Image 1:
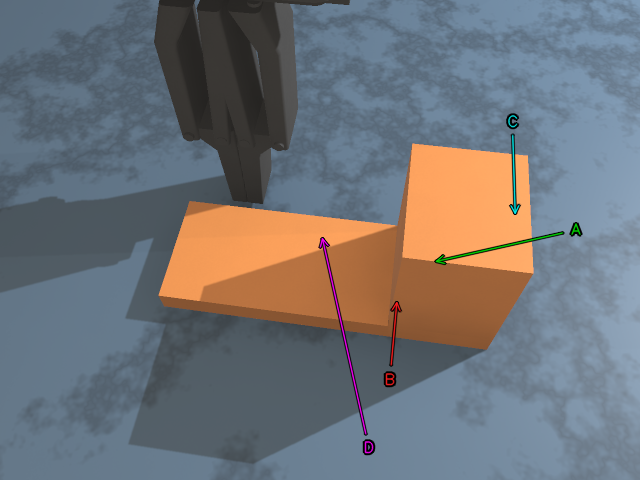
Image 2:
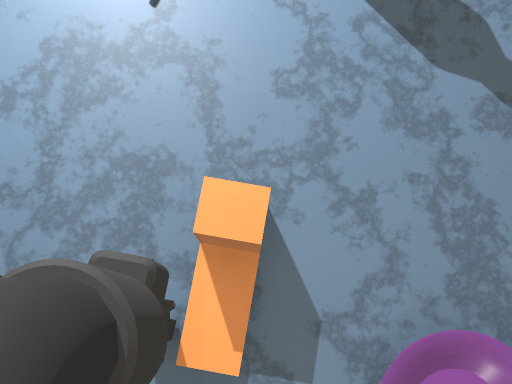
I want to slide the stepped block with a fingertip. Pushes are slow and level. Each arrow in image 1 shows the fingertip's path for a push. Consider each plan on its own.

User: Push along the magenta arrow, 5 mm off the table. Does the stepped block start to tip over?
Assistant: No

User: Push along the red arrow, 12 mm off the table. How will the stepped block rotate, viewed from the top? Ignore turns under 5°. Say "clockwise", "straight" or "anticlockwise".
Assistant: straight

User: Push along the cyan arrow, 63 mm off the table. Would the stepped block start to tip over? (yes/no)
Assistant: no
